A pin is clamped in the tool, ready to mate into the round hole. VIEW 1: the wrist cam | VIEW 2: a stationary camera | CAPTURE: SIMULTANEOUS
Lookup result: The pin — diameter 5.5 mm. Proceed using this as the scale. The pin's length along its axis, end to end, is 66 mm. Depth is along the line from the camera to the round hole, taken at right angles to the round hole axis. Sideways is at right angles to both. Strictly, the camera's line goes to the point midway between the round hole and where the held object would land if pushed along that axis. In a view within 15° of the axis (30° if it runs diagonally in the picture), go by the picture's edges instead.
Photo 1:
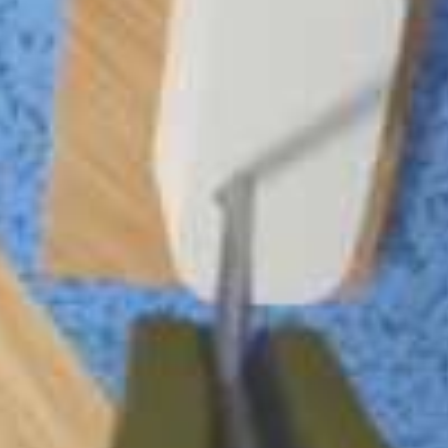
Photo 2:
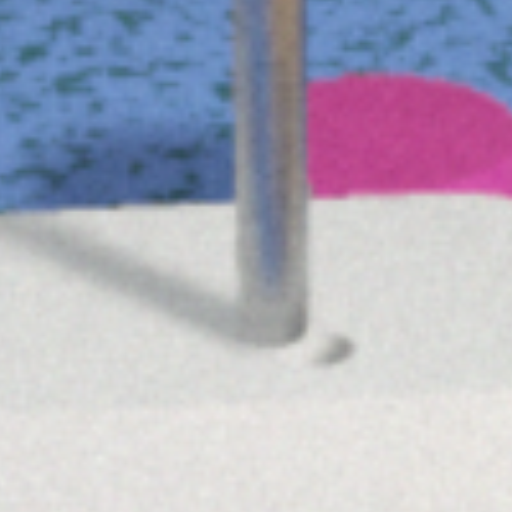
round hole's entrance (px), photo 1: x=230, y=196
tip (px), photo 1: x=240, y=185
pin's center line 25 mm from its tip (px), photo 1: x=236, y=248
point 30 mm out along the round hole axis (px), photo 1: x=259, y=281
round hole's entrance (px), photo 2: x=315, y=348
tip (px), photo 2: x=273, y=326
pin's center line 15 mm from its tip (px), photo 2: x=271, y=167
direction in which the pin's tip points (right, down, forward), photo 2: [-0.04, 0.87, 0.49]
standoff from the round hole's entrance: 2 mm
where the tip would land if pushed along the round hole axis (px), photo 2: x=273, y=344
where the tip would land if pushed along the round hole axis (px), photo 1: x=238, y=181
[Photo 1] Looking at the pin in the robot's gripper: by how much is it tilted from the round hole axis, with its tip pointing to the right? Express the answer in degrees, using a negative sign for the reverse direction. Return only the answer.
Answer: 9
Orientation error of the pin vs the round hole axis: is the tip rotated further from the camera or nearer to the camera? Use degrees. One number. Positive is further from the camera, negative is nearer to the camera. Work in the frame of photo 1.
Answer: 6
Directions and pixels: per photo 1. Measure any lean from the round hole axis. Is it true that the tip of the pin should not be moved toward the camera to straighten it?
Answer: No
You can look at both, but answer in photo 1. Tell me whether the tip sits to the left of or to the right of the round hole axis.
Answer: right
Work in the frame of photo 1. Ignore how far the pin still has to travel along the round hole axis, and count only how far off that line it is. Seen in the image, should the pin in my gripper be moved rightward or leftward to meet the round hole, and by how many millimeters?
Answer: Leftward, 2 mm
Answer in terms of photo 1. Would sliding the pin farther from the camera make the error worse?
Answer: No
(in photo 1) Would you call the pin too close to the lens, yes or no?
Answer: Yes
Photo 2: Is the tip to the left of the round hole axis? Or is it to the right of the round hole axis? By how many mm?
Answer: 3 mm left
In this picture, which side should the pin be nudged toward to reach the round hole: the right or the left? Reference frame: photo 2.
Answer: It should be nudged toward the right.
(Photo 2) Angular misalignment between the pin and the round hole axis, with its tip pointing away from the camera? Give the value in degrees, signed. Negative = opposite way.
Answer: 11
